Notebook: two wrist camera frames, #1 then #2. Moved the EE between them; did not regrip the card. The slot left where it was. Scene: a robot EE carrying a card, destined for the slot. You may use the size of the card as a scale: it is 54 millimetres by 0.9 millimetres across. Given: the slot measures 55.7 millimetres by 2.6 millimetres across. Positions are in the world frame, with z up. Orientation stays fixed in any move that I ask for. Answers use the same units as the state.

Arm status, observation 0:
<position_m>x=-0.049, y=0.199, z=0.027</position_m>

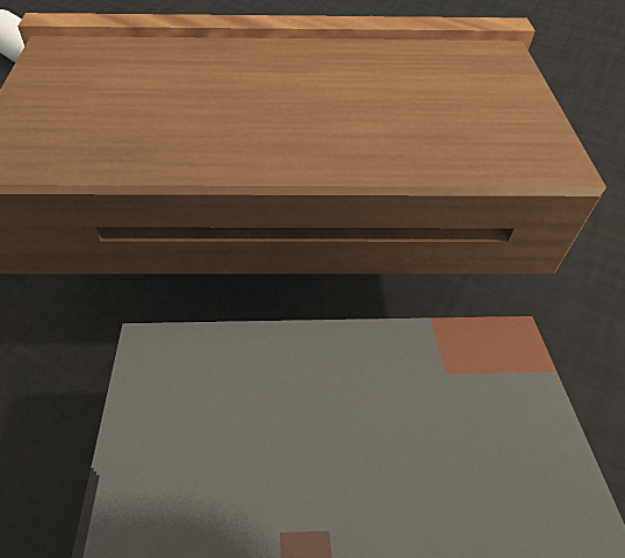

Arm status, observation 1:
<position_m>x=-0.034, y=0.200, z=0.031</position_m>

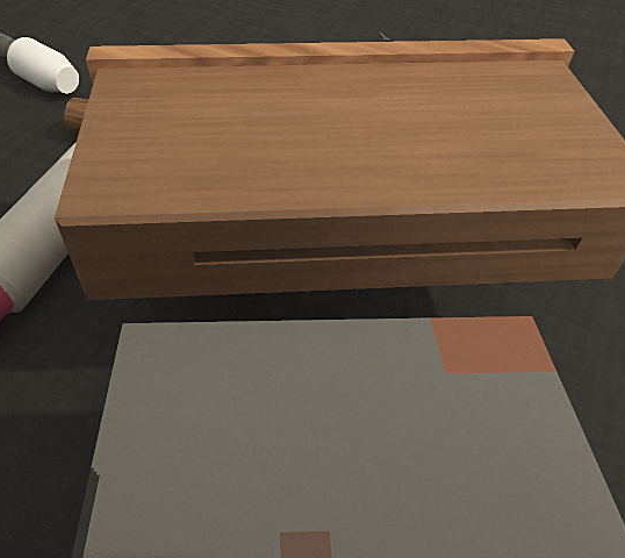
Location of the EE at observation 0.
x=-0.049, y=0.199, z=0.027
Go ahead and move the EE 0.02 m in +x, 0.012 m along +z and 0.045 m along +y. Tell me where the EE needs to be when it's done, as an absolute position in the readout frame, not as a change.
x=-0.014, y=0.245, z=0.043
